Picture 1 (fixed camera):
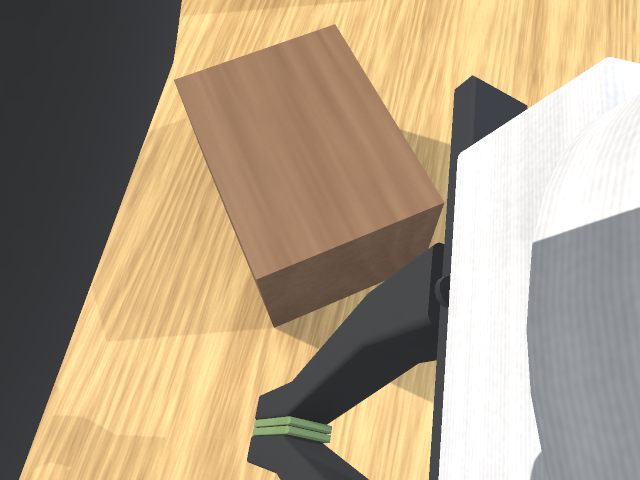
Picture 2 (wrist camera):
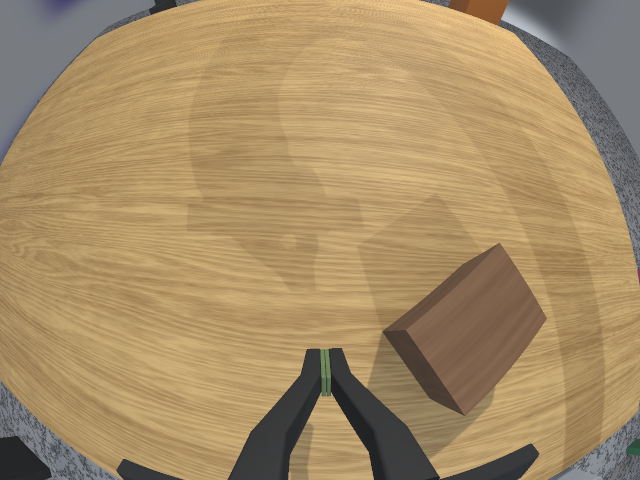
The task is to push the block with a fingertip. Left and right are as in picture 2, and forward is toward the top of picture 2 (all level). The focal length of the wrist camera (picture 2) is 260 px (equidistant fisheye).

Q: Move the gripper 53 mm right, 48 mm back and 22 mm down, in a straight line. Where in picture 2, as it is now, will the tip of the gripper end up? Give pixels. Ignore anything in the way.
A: (411, 424)

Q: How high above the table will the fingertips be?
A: 19 mm

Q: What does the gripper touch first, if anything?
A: Nothing
